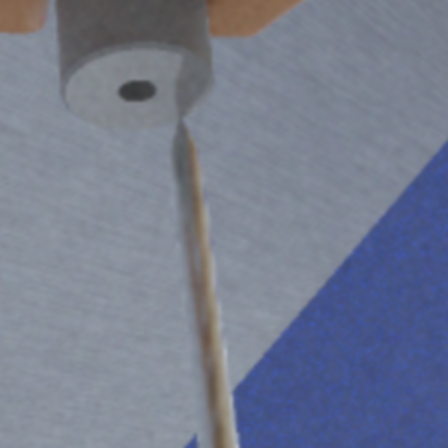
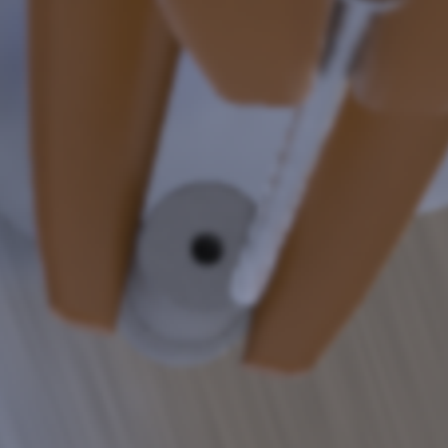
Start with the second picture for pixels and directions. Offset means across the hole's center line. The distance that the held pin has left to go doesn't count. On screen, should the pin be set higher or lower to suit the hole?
higher

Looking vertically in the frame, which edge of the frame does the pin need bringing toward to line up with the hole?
The top edge

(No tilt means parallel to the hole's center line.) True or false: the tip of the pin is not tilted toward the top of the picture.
True

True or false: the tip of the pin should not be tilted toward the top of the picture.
False

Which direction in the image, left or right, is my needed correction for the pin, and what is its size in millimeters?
Left, 3 mm

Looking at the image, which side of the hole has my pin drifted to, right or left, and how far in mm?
Right, 3 mm
